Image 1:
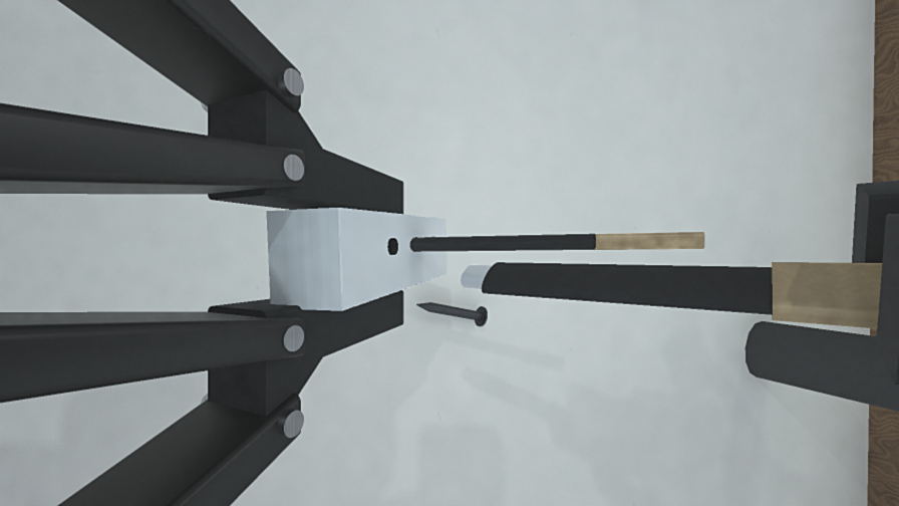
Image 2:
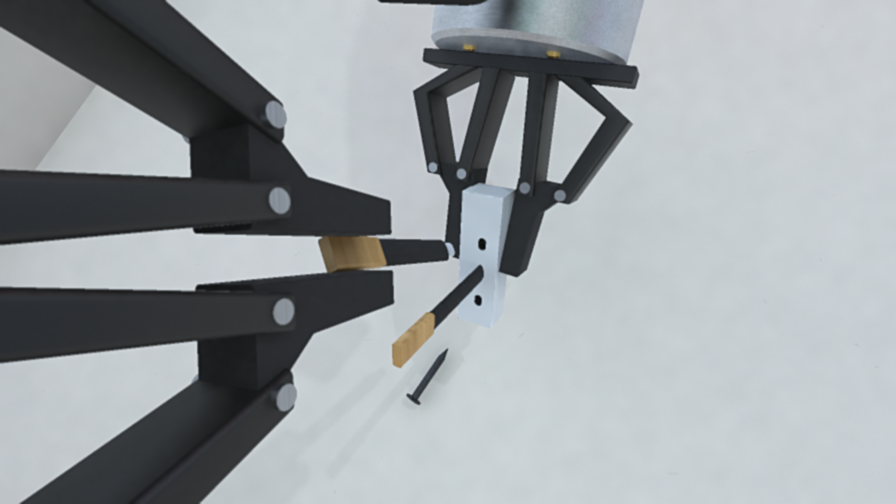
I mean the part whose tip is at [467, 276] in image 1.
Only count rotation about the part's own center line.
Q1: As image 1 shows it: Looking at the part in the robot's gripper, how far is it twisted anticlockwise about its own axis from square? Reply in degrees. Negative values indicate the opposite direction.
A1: 19
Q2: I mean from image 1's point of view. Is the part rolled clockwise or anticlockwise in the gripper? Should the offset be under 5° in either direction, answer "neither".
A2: anticlockwise
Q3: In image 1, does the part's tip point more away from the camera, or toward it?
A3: away
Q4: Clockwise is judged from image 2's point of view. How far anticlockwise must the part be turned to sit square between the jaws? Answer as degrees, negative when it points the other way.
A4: -19
